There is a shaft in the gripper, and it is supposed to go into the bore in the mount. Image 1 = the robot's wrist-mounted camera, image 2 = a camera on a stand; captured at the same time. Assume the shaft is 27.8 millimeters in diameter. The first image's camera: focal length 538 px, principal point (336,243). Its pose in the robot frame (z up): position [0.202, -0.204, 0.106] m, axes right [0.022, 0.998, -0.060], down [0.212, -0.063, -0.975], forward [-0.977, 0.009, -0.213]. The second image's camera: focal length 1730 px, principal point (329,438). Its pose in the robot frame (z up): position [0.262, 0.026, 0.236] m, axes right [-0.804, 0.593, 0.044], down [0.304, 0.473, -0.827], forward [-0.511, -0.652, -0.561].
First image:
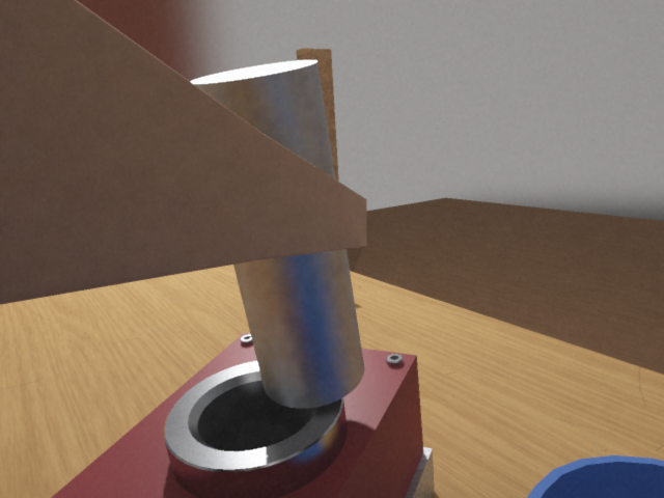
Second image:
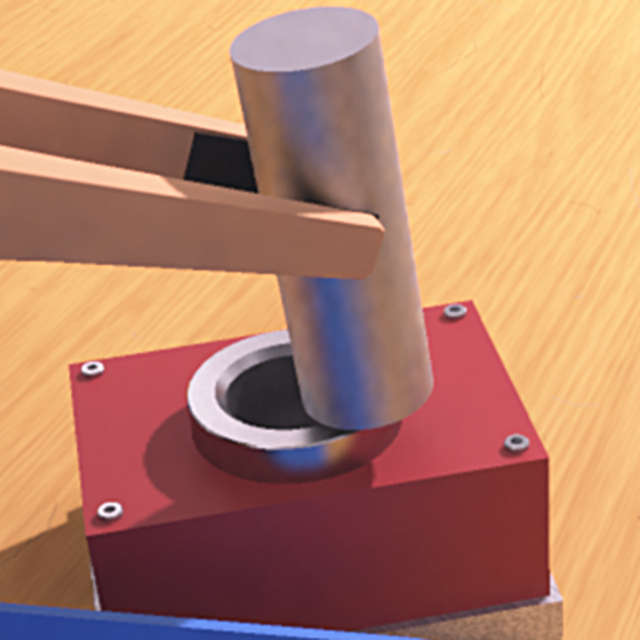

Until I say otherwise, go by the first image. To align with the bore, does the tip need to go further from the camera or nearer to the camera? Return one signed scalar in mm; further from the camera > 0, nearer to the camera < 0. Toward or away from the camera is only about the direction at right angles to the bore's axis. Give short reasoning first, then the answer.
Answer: The first image: tip at (313,373), bore at (254,406)
The second image: tip at (367,390), bore at (293,384)
Let g be the gap along the axis, d the offset away from the first image's camera, and s the offset to the right in the first image
s ≈ 16.7 mm
In the first image it looks 4.7 mm out along the axis: 0.83 g + 0.55 d - 0.04 s = 4.7
In the second image it looks 15.4 mm across the axis (right is positive): 0.76 d + 0.65 s = 15.4
Solving: g = 2.5 mm, d = 6.0 mm
Final answer: -6.0

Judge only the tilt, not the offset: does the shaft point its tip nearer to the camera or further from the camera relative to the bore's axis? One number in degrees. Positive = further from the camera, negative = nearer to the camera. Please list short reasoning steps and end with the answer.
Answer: Tip at (313,373)
50 mm back along its center line: (279,200)
If it were straight, that would be at (288,194)
The difference has a component of 3.5 px nearer to the camera
At about 0.98 px/mm, that's 3.5 / 0.98 = 3.6 mm
Its tail end leans asin(3.6 / 50) = 4° that way, so its tip points further from the camera
Final answer: +4

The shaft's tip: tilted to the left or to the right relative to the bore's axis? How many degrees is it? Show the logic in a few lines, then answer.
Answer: Tip at (313,373)
50 mm back along its center line: (279,200)
If it were straight, that would be at (288,194)
The difference has a component of 10.3 px to the left
At about 4.19 px/mm, that's 10.3 / 4.19 = 2.5 mm
Its tail end leans asin(2.5 / 50) = 3° that way, so its tip points to the right
Final answer: right, 3°

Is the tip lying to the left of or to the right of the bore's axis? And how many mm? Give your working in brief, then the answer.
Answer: Tip at (313,373), bore at (254,406)
Gap along the axis ≈ 2.4 mm
Pushed straight in, it lands at (314,381)
Its miss has a component of 63.5 px to the right
Scale that way ≈ 3.8 px/mm
Offset = 63.5 / 3.8 = 16.7 mm
Final answer: right, 16.7 mm
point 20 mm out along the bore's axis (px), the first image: (241,337)
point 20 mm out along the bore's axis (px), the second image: (284,304)
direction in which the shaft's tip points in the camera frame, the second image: [0.16, 0.80, 0.58]
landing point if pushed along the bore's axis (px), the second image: (368,399)

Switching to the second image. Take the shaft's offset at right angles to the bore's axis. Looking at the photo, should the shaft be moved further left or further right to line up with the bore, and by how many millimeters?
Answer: Further left, 15.6 mm

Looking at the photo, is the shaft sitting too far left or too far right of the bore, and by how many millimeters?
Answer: Too far right, 15.6 mm
